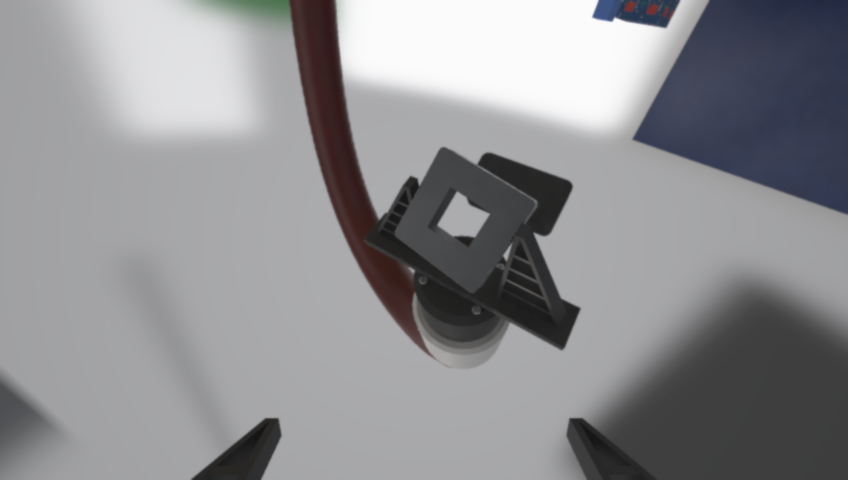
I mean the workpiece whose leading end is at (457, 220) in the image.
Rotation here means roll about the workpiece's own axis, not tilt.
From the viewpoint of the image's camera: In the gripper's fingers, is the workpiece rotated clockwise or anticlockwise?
clockwise
